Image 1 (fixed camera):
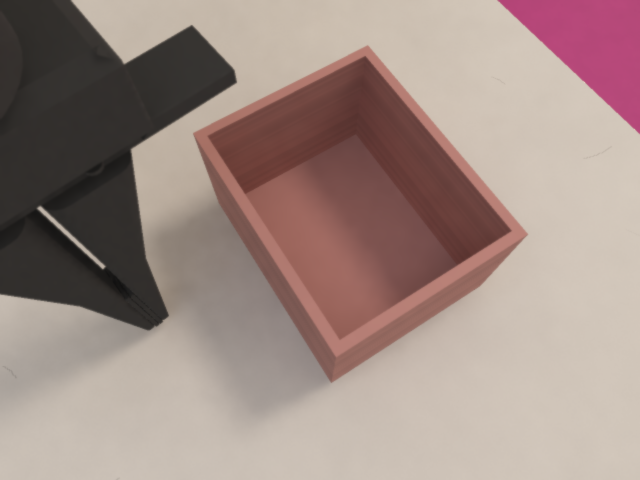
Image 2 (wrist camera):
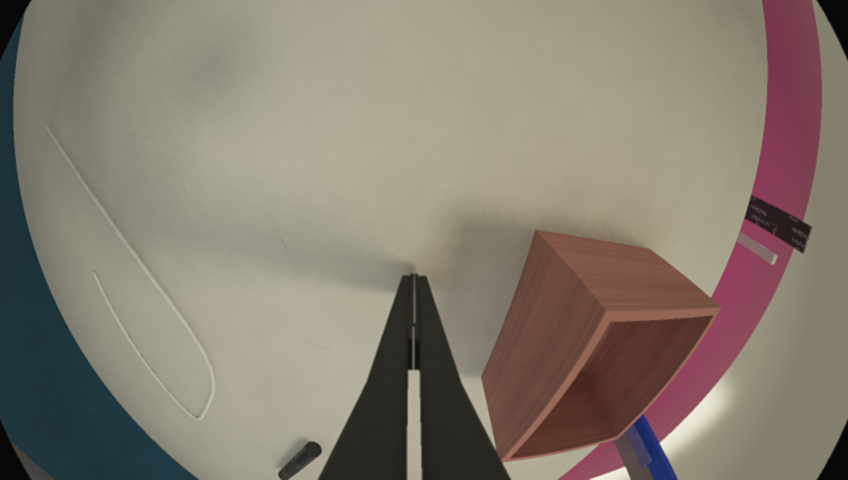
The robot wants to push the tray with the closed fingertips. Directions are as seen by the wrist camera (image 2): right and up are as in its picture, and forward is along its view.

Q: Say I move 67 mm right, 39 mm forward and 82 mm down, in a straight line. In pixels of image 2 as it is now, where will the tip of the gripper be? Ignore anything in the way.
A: (517, 395)

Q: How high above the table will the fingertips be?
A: 6 mm

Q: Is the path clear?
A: No.

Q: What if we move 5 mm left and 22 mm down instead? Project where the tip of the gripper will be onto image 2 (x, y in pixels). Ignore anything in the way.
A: (402, 335)

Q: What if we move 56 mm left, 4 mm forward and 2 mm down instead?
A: (300, 288)

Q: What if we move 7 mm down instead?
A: (414, 304)

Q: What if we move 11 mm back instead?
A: (413, 293)

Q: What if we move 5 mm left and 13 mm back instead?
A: (400, 294)
